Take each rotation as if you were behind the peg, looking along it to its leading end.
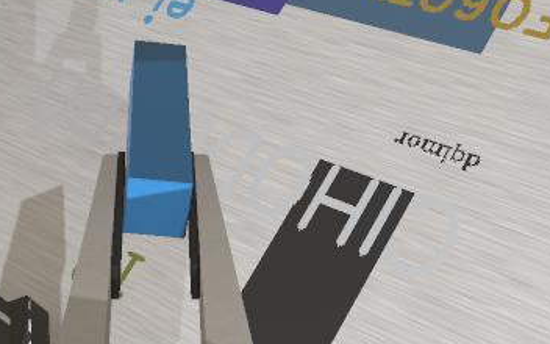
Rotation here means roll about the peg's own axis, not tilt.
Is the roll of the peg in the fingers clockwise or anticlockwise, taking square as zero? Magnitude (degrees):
clockwise, 6°
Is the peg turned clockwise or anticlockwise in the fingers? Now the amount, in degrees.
clockwise, 6°
